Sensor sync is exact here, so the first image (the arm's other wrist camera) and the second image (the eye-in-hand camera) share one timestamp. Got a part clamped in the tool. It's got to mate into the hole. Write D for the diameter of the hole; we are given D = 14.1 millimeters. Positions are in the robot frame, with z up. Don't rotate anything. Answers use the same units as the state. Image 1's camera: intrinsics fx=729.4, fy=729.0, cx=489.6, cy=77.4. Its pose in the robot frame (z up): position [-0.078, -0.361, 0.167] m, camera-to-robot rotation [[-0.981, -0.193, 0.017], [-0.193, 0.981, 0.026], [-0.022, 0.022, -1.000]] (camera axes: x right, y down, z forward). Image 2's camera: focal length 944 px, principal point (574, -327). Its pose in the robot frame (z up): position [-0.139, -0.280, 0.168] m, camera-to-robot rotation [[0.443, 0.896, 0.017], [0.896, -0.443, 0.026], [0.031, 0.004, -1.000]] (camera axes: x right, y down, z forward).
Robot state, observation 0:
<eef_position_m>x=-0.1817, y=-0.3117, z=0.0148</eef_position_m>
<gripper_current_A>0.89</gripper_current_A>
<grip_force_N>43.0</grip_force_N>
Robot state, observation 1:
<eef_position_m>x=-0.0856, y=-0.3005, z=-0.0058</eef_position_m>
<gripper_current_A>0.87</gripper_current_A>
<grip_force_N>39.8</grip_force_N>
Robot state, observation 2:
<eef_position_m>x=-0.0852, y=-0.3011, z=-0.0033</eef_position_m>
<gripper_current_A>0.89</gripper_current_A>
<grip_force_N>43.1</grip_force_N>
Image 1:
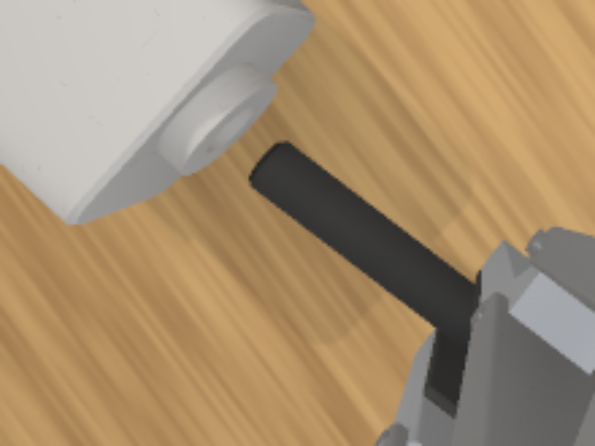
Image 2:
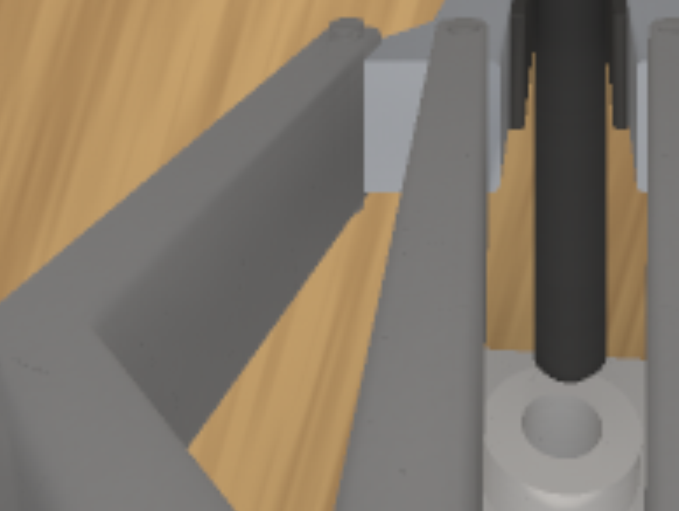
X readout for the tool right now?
-0.0852 m
